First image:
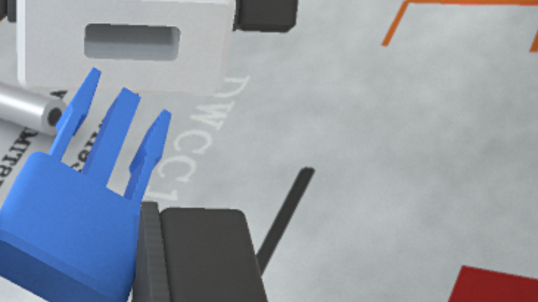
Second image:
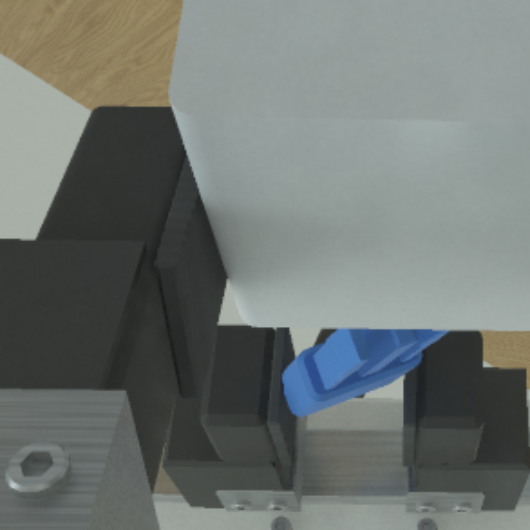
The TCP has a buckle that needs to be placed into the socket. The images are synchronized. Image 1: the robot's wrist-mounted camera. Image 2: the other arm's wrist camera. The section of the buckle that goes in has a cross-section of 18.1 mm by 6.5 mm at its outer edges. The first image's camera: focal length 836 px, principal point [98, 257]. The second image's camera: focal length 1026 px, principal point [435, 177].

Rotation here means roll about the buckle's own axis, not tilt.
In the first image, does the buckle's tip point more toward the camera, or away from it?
away
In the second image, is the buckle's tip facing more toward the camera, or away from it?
toward
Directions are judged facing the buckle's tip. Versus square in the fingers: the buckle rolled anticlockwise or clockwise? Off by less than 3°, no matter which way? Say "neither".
anticlockwise
